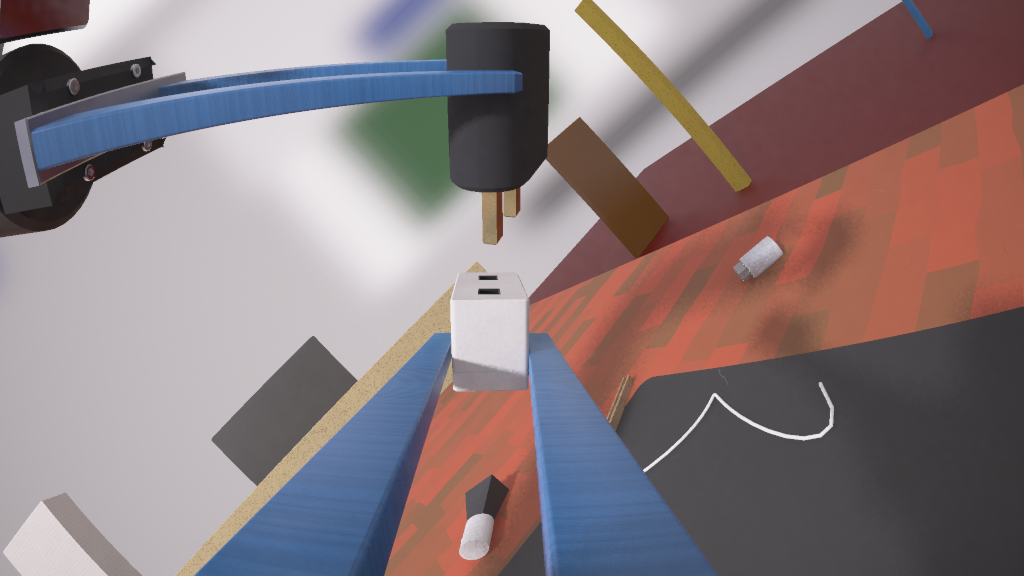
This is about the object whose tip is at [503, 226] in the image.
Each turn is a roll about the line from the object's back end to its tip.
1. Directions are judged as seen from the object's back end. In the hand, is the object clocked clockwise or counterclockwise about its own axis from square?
clockwise
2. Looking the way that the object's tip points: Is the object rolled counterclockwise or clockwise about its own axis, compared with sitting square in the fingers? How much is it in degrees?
clockwise, 17°
